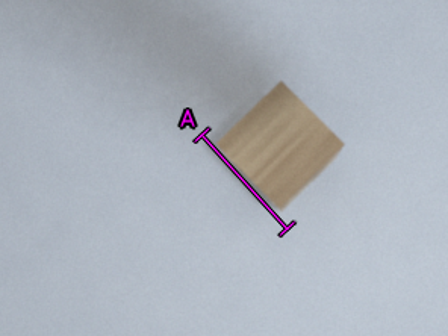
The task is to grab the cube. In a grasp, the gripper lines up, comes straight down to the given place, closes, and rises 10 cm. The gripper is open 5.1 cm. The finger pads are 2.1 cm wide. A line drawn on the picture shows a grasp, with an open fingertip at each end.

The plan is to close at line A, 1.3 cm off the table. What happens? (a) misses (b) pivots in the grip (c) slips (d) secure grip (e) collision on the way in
d
